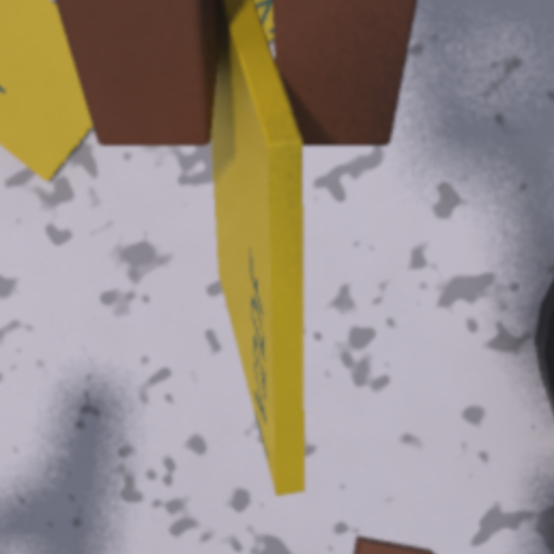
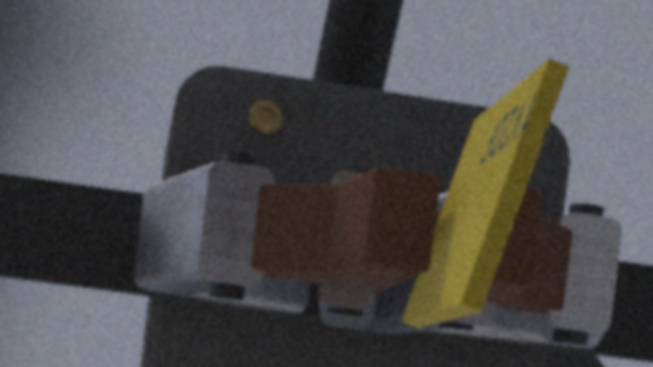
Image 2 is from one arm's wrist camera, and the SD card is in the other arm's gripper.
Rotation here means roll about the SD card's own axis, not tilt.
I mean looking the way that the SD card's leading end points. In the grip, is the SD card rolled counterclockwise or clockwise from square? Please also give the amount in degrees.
Counterclockwise, 13°
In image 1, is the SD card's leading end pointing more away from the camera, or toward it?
Away
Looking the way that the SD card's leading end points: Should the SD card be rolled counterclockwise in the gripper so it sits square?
No
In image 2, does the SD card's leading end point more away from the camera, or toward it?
Toward
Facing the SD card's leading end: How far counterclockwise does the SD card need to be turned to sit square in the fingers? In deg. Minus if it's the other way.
+13
